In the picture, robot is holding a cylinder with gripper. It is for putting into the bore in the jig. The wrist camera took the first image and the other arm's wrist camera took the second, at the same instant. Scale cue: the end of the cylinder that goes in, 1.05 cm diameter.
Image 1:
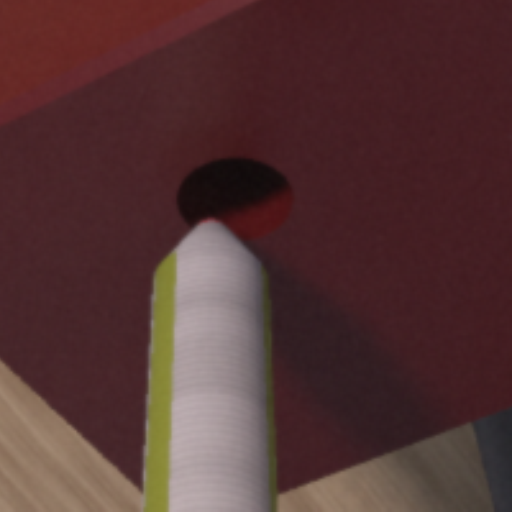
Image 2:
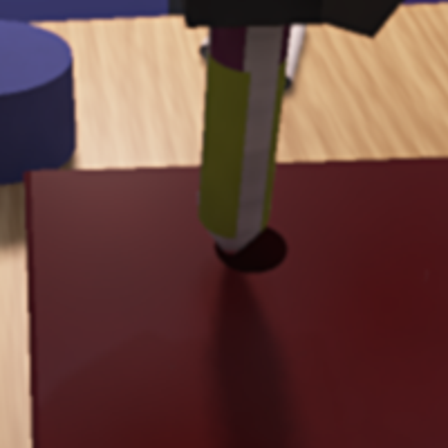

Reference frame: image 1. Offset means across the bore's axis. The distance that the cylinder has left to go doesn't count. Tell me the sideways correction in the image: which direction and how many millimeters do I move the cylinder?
Right, 2 mm

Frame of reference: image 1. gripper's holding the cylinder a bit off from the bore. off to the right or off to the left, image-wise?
to the left

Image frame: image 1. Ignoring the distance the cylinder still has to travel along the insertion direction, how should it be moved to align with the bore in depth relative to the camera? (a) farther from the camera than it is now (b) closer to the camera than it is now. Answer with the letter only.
b

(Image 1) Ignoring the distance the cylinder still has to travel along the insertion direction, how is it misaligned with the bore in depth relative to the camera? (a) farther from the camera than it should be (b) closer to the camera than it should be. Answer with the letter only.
a

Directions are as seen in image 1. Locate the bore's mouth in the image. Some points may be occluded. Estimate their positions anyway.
(235, 200)

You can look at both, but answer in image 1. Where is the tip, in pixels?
(211, 229)

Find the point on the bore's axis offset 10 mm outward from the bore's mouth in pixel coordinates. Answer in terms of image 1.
(236, 288)

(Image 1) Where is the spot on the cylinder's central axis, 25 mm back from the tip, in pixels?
(210, 481)

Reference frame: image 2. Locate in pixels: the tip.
(230, 246)

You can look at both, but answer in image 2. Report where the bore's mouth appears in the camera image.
(251, 247)

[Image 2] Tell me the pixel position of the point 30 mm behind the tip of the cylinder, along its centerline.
(246, 68)

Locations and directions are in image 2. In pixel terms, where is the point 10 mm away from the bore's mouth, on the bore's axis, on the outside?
(256, 194)

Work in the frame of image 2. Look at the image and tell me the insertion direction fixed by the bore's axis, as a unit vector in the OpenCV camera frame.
[-0.03, 0.56, 0.83]

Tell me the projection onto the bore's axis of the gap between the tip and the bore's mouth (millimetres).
1 mm

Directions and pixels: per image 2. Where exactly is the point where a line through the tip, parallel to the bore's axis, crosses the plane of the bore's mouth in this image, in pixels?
(230, 253)

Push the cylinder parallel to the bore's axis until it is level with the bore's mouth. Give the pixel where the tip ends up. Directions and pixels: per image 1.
(211, 219)

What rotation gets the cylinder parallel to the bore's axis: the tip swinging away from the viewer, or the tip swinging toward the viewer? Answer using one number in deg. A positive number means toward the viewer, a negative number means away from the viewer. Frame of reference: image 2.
0
